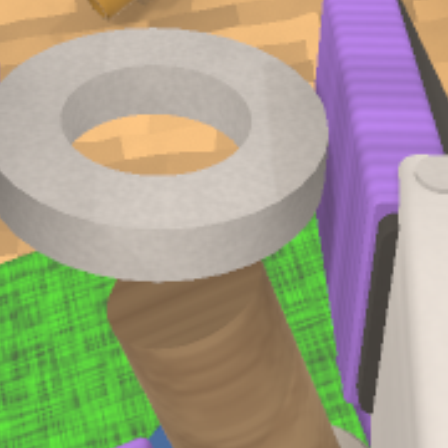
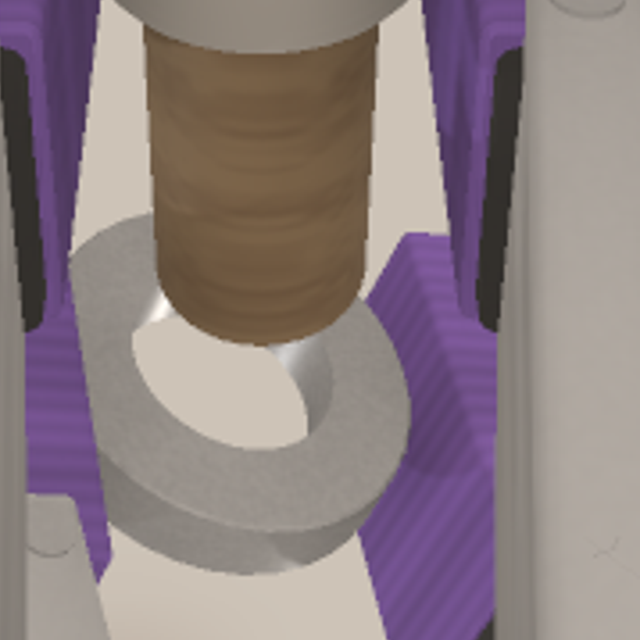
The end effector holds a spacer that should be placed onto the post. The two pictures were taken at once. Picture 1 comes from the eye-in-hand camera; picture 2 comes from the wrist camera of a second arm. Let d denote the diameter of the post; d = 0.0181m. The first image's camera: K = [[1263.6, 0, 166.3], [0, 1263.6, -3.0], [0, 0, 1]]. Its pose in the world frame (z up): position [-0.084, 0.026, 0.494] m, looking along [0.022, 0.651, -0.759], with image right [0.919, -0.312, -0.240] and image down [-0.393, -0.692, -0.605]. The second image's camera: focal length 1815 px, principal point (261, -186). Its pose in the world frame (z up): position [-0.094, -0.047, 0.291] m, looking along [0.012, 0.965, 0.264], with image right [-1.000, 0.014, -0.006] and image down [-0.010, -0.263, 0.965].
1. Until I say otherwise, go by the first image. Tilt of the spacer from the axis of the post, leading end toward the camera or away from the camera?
away
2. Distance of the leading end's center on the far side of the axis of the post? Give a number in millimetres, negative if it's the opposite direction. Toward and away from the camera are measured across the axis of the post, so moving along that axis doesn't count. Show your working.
The first image: leading end at (155, 167), post at (183, 286)
The second image: leading end at (233, 356), post at (261, 257)
Let g be the gap along the axis, d the offset away from the first image's camera, and s the offset to the right in the first image
s ≈ 2.5 mm
In the first image it looks 12.2 mm out along the axis: 0.78 g + 0.63 d - 0.01 s = 12.2
In the second image it looks 8.8 mm out along the axis: 0.62 g - 0.78 d - 0.06 s = 8.8
Solving: g = 15.2 mm, d = 0.6 mm
So: 0.6
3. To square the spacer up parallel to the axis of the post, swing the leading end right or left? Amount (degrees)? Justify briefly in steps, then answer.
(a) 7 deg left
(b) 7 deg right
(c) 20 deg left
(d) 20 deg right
Leading end at (155, 167)
10 mm back along its center line: (156, 88)
If it were straight, that would be at (121, 92)
The difference has a component of 33.9 px right
At about 9.85 px/mm, that's 33.9 / 9.85 = 3.4 mm
Its tail end leans asin(3.4 / 10) = 20° that way, so its leading end points left
So: d
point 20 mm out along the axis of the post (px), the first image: (118, 146)
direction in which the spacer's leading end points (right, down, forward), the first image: [-0.02, 0.87, 0.50]
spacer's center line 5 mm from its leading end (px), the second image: (215, 391)
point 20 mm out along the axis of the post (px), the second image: (261, 395)
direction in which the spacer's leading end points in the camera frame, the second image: [0.35, -0.79, -0.50]
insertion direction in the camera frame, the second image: [0.00, -0.79, -0.61]
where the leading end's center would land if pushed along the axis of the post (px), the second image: (232, 249)
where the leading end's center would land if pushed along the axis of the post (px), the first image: (202, 272)
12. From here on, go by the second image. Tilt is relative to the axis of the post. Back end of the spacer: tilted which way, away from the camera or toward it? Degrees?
Toward the camera, 5°
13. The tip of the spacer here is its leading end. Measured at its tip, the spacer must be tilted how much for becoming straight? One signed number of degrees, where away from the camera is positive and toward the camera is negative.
-5°
